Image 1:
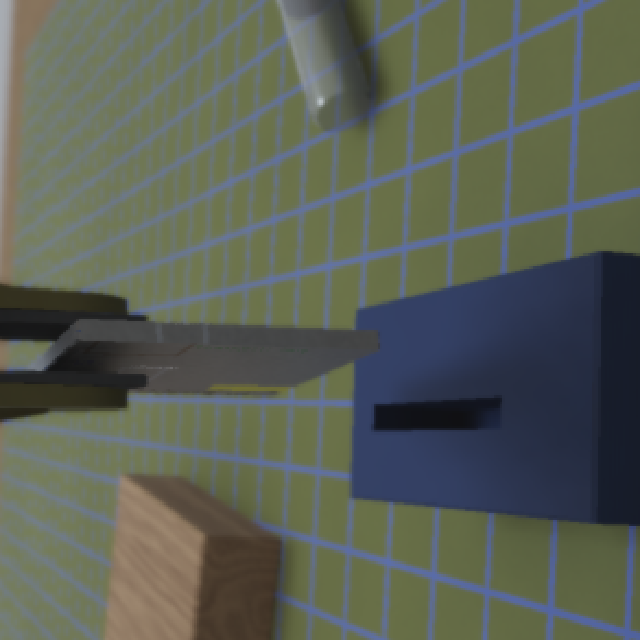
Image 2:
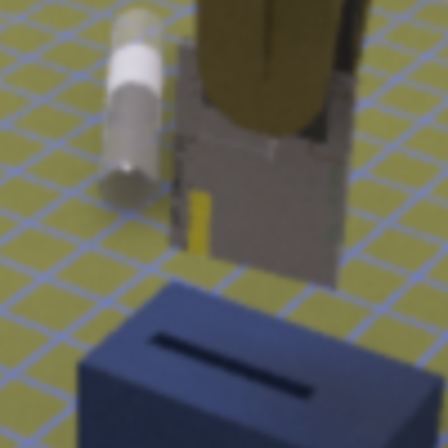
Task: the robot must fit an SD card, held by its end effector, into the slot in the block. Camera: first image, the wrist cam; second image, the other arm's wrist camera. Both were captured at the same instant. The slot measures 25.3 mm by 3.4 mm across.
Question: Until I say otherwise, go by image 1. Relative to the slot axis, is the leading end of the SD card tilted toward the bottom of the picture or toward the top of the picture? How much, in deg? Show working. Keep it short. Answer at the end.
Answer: Leading end at [322, 366]
30 mm back along its center line: [64, 358]
If it were straight, that would be at [63, 348]
The difference has a component of 10.7 px toward the bottom of the picture
At about 9.4 px/mm, that's 10.7 / 9.4 = 1.1 mm
Its back end leans asin(1.1 / 30) = 2° that way, so its leading end points toward the top of the picture
=> up, 2 degrees
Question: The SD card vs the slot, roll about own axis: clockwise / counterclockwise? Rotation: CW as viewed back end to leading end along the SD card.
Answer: counterclockwise
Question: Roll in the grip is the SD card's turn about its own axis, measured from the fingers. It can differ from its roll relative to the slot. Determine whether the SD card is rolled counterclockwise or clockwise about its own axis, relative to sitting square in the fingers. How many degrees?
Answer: counterclockwise, 9 degrees
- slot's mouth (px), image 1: [430, 415]
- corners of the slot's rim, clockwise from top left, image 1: [373, 404], [501, 396], [501, 429], [372, 431]
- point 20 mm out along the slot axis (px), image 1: [268, 405]
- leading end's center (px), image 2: [253, 265]
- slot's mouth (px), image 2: [230, 365]
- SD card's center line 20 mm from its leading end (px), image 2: [262, 139]
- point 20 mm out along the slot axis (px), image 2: [238, 241]
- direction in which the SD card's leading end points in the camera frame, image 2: [-0.06, 0.83, 0.56]
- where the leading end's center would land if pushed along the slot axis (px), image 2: [247, 348]
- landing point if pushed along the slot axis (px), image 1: [431, 374]
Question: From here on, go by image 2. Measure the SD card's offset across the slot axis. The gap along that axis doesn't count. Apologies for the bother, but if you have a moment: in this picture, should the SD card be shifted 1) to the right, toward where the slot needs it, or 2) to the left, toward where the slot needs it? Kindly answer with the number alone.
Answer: 2
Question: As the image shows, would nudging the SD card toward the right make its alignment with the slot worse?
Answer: Yes
